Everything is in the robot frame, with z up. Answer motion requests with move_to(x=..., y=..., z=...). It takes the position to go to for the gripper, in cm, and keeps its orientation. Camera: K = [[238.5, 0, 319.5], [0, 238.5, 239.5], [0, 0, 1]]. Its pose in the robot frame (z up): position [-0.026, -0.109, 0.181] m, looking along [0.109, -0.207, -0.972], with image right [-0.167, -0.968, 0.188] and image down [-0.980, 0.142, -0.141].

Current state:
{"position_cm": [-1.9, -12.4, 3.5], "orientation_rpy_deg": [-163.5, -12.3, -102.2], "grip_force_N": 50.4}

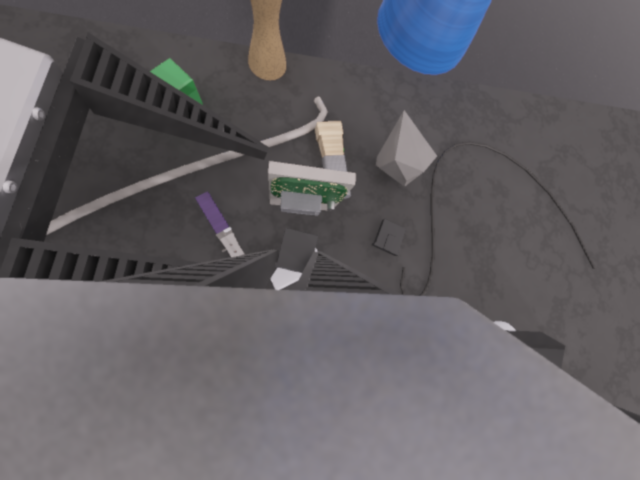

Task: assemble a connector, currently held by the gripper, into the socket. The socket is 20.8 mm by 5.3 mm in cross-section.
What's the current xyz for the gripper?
[-1.9, -12.4, 3.5]
